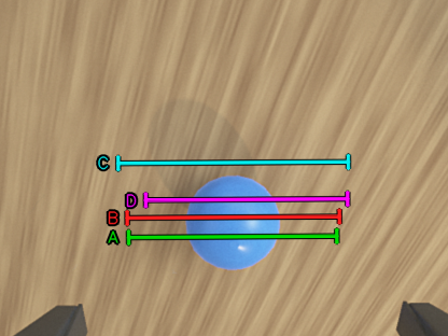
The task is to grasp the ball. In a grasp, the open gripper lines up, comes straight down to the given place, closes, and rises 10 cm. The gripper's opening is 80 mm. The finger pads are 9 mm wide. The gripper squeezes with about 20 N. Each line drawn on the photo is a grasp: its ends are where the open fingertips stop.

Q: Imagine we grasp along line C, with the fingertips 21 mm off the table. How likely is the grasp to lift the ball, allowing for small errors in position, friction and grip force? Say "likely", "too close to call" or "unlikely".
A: unlikely
